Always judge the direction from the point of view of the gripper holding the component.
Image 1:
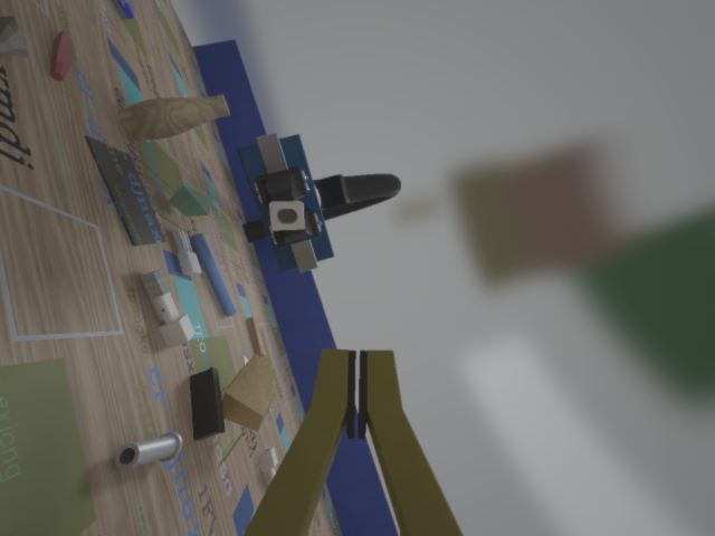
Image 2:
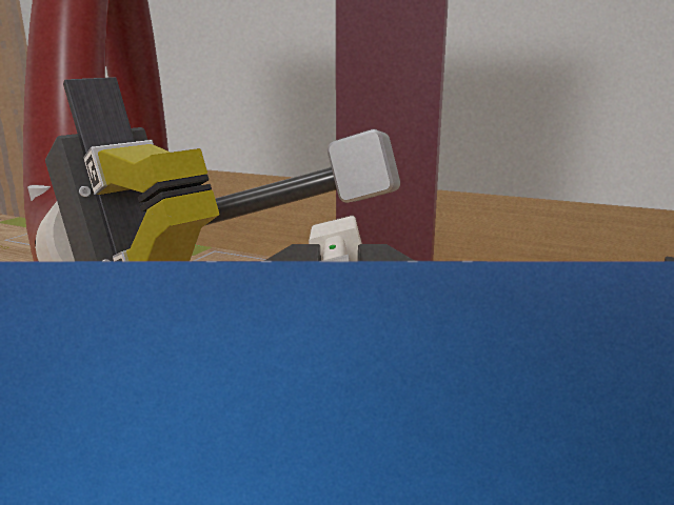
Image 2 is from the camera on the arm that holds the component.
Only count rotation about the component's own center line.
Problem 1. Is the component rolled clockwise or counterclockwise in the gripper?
Counterclockwise
